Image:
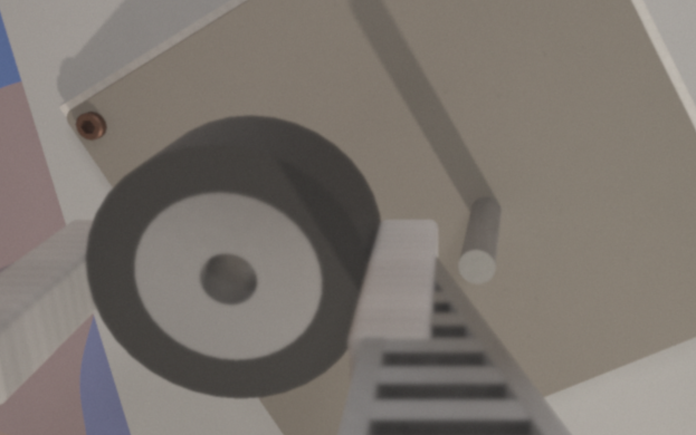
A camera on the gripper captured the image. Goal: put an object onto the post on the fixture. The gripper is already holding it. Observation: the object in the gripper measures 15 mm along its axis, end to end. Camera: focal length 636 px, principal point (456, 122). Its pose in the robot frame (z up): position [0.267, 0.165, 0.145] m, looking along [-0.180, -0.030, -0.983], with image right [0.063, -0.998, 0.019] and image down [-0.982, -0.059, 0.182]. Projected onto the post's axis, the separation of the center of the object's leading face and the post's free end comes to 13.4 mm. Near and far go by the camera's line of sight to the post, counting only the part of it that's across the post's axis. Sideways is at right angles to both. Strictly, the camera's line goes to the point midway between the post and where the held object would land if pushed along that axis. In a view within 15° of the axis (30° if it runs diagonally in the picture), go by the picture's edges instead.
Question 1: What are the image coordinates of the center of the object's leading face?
(262, 230)
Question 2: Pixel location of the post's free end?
(476, 267)
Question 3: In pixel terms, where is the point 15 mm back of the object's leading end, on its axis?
(229, 278)
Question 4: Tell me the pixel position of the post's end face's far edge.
(468, 281)
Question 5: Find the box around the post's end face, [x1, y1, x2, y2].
[458, 250, 495, 283]
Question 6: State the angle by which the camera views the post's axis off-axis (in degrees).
28°
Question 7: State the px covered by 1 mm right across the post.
5.7
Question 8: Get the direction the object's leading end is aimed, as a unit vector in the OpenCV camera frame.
[0.00, -0.27, 0.96]
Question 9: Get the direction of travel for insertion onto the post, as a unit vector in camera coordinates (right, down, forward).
[0.11, -0.25, 0.96]
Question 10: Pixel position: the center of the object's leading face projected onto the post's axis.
(470, 307)
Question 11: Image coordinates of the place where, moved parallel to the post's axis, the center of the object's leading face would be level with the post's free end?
(293, 198)
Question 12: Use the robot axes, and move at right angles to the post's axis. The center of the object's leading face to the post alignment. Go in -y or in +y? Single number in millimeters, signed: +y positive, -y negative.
-33.0
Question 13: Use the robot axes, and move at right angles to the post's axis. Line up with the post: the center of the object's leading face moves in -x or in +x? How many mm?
-x, 9.6 mm
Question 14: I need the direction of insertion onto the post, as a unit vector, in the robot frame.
[0.08, -0.12, -0.99]
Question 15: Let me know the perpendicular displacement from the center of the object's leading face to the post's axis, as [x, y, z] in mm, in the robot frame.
[-9.6, -33.0, 3.4]
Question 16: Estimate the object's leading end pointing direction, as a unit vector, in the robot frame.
[0.09, -0.01, -1.00]
